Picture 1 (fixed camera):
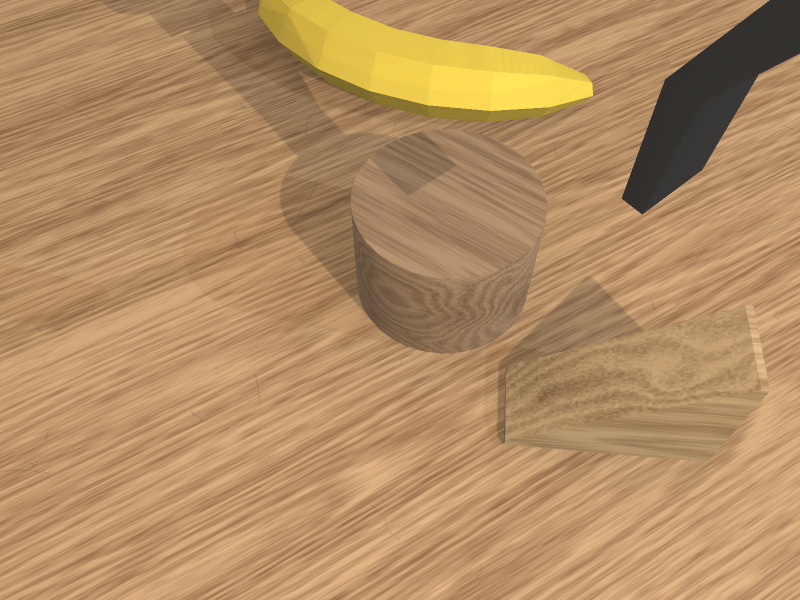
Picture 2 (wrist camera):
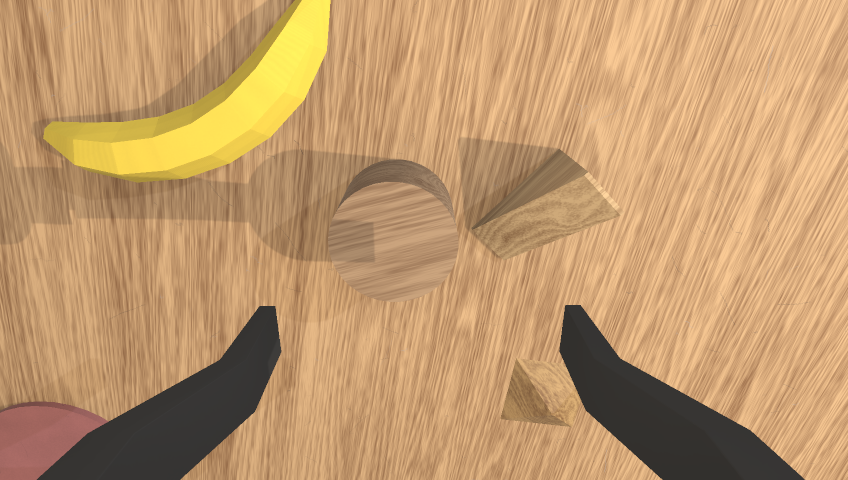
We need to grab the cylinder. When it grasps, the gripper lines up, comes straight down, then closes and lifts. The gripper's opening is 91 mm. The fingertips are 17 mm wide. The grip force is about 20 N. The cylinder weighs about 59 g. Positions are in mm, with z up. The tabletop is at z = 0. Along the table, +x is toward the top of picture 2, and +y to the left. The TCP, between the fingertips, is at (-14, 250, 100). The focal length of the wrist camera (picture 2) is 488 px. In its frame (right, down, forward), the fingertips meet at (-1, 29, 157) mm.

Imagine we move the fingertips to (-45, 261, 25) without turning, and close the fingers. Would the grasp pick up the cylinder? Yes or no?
No

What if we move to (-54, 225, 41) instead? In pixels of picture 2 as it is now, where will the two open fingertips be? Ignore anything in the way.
(376, 331) and (572, 331)
